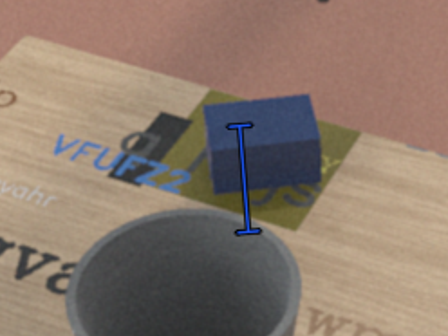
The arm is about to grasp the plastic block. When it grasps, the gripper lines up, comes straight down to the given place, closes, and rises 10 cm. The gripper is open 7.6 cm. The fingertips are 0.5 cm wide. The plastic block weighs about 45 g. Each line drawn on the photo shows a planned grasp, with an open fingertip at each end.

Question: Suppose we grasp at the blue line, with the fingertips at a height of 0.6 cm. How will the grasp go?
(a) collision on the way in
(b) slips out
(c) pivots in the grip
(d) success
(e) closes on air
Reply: d
